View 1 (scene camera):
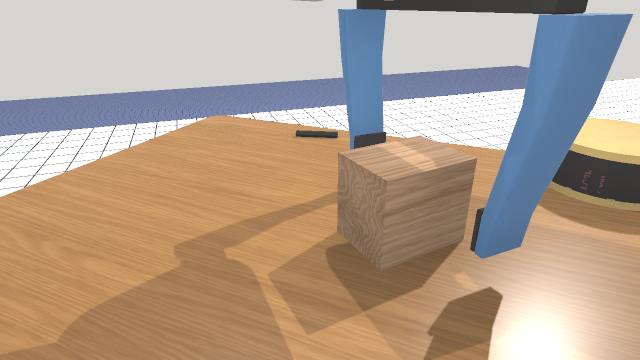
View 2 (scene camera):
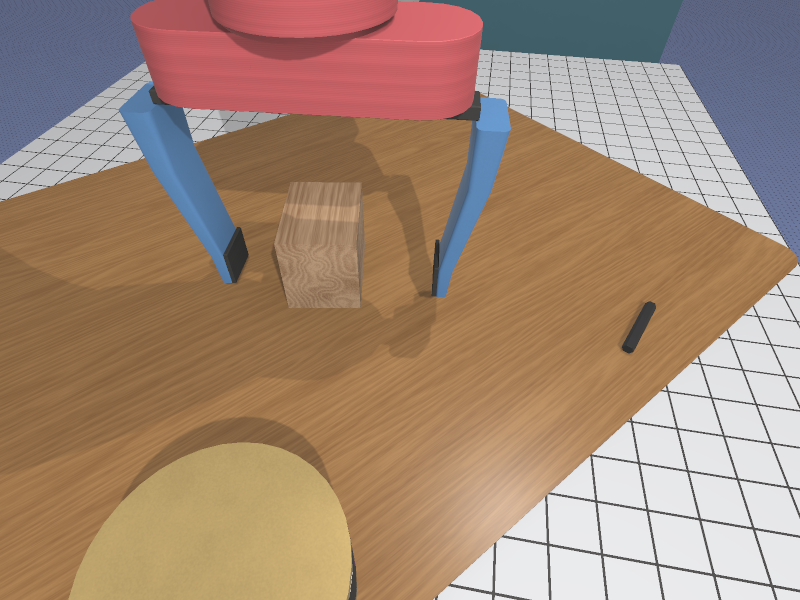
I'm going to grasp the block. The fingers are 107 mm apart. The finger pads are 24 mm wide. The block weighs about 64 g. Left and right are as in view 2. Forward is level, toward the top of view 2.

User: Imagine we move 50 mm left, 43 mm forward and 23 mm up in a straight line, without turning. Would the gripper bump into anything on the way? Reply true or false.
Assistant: true
